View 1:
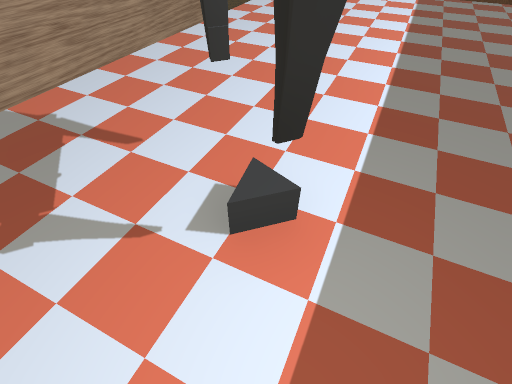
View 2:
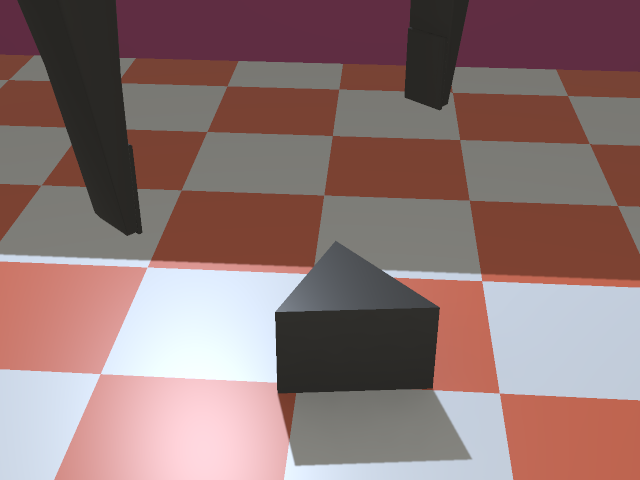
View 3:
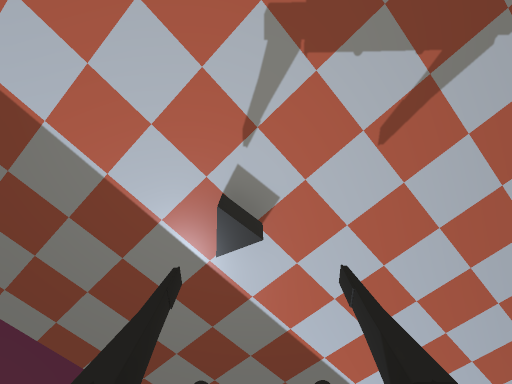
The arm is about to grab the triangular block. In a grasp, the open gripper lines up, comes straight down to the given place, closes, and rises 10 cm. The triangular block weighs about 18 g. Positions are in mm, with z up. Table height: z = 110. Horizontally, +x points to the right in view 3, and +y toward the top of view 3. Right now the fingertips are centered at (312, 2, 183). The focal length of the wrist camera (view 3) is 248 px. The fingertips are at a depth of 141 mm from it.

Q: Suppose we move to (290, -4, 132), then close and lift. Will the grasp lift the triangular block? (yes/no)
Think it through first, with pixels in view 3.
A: Open fingertips: (173, 239) and (290, 237)
Their height above the table: 22 mm
Way in: clear.
The fingers overlap it by 5 mm from their tips.
Width at the pads: 36 mm
Once gripped, the pads press on it head-on.
Weight: about 18 g
Center of mass: (233, 226), 7 mm horizontally from the middle of where it's gripped
The pads can hold that.
Answer: yes

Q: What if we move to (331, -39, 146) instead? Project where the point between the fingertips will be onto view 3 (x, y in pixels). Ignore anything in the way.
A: (284, 288)

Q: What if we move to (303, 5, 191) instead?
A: (243, 280)

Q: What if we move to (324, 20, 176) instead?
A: (281, 241)

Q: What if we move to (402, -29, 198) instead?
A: (425, 340)
